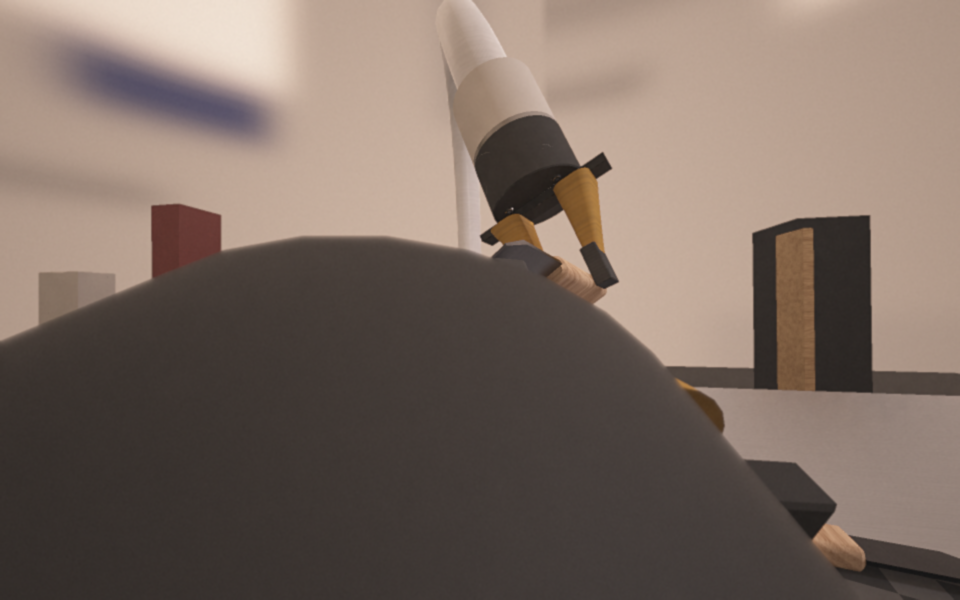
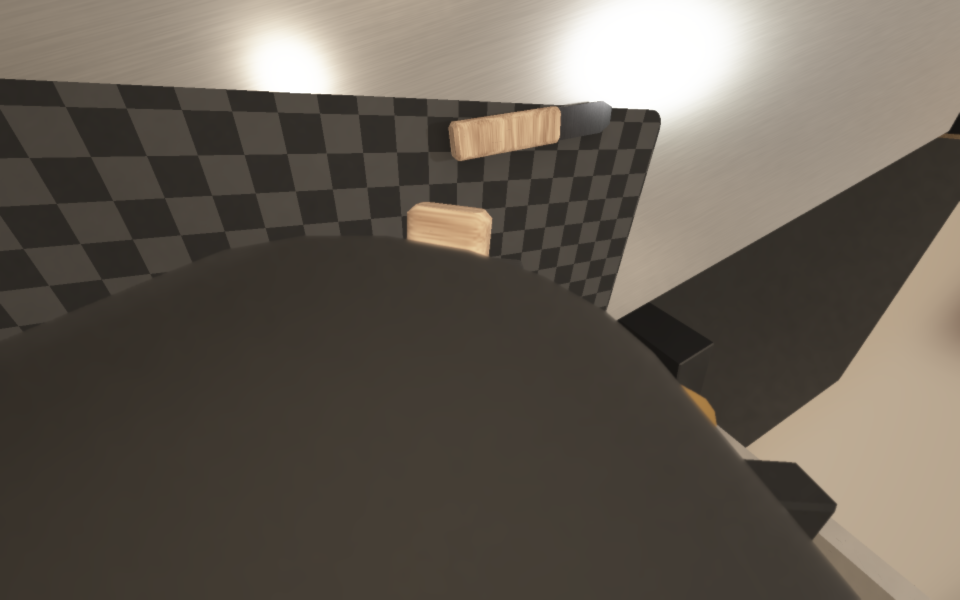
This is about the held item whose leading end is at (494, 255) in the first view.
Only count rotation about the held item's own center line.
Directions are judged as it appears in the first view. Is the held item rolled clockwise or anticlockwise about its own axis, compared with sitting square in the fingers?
Anticlockwise
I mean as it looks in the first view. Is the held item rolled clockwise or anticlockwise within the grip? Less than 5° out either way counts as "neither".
Anticlockwise
